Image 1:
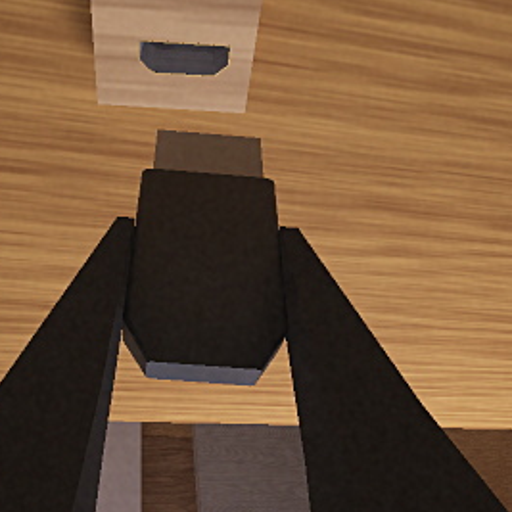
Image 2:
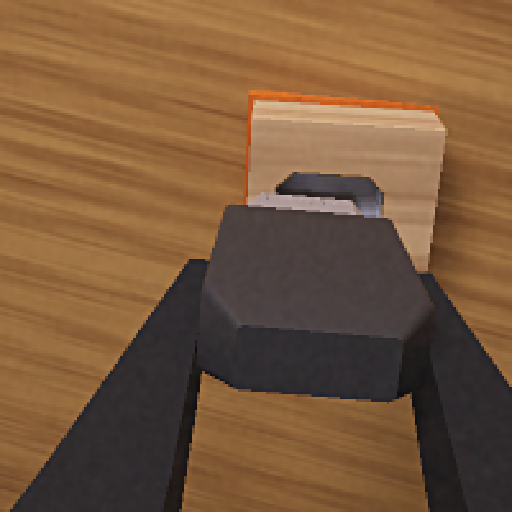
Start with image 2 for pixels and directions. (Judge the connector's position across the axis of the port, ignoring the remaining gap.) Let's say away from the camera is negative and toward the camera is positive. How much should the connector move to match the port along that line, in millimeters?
-7.3 mm
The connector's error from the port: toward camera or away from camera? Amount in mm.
Toward camera, 7.3 mm.
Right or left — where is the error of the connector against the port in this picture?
Left
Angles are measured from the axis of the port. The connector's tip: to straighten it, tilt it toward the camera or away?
Toward, by 7.1°.
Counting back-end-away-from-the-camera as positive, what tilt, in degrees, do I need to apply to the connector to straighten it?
7.1 degrees
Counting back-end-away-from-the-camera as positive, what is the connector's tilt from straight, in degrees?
-7.1 degrees
